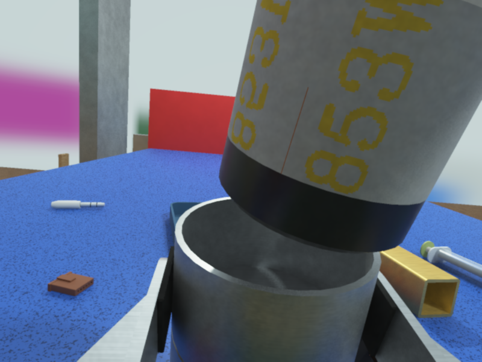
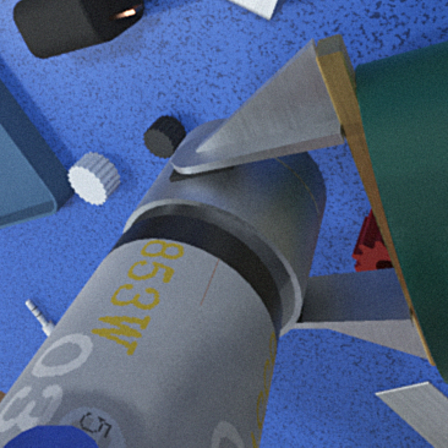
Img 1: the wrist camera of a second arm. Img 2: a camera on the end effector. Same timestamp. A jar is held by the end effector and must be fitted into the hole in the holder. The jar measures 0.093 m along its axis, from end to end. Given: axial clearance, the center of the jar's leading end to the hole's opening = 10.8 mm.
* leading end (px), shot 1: (306, 199)
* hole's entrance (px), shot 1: (275, 230)
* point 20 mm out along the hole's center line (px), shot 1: (285, 158)
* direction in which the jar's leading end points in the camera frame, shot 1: [-0.23, 0.89, 0.39]
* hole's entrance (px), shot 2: (204, 274)
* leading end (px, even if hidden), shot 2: (192, 288)
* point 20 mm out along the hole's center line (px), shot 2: (178, 333)
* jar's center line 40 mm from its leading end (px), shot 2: (131, 428)
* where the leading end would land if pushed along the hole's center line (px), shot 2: (206, 258)
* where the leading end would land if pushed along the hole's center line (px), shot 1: (299, 237)

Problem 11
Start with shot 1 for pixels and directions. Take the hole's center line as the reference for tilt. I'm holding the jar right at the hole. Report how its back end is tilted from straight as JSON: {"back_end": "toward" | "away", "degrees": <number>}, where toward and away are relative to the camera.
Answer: {"back_end": "toward", "degrees": 5.1}

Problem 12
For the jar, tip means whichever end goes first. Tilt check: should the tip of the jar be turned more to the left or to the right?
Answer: right

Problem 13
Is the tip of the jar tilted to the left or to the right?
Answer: The tip is tilted to the left.

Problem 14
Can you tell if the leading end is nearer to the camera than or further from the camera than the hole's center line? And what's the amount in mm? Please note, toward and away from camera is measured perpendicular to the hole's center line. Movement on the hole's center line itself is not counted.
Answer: nearer, 1.4 mm
